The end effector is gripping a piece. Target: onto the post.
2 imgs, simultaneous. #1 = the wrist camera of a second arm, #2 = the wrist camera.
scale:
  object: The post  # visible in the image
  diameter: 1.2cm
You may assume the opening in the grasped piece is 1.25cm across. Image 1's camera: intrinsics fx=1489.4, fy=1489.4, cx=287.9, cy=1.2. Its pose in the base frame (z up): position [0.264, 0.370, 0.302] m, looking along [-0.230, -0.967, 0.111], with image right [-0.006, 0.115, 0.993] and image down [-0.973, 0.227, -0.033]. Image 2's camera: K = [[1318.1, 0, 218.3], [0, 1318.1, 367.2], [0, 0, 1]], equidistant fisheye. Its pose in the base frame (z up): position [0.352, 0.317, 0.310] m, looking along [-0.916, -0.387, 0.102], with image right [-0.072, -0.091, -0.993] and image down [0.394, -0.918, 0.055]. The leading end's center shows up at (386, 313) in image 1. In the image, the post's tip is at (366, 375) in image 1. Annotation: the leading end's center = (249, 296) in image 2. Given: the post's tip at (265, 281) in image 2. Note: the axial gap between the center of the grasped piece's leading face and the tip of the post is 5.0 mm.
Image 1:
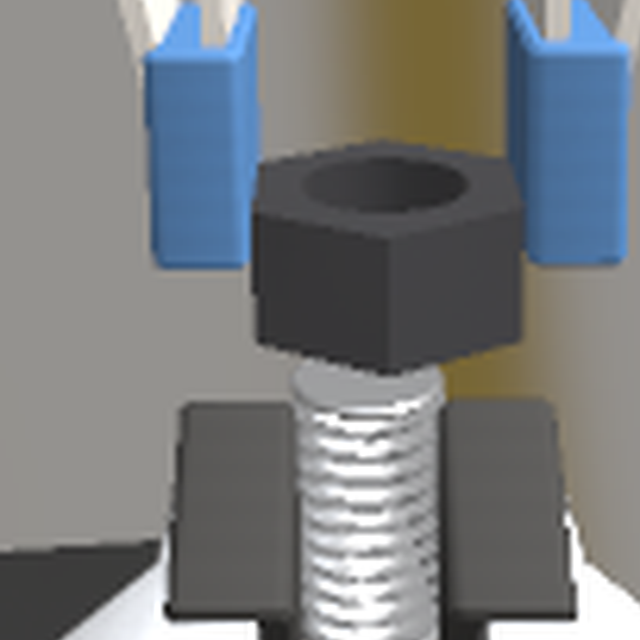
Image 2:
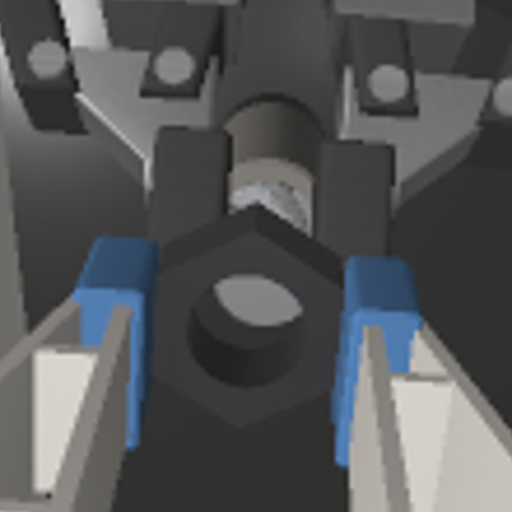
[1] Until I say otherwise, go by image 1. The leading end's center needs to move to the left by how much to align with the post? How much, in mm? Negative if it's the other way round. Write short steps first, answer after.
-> Leading end at (386, 313), post at (366, 375)
Gap along the axis ≈ 5.0 mm
Pushed straight on, it lands at (387, 374)
Its miss has a component of 21.1 px to the right
Scale that way ≈ 13.2 px/mm
Offset = 21.1 / 13.2 = 1.6 mm
So: 1.6
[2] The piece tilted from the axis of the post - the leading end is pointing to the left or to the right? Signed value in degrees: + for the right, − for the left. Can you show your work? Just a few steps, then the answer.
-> Leading end at (386, 313)
10 mm back along its center line: (384, 186)
If it were straight, that would be at (384, 186)
The difference has a component of 0.1 px to the left
At about 13.58 px/mm, that's 0.1 / 13.58 = 0.0 mm
Its tail end leans asin(0.0 / 10) = 0° that way
So: 0
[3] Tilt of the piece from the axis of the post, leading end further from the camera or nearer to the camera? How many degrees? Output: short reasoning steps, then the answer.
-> If it were straight, the piece would be seen about 66° from end-on
It's seen about 66° from end-on
Its tail end leans 66 - 66 = 0°
So: 0°
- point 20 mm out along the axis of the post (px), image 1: (361, 121)
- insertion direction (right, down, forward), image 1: [0.03, 0.98, 0.21]
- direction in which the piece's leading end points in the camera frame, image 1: [0.03, 0.98, 0.21]
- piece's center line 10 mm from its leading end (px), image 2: (246, 332)
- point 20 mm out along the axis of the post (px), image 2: (261, 352)
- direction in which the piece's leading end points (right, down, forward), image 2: [0.05, -0.42, 0.91]
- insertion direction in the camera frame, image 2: [0.05, -0.42, 0.91]
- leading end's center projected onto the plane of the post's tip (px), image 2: (251, 280)
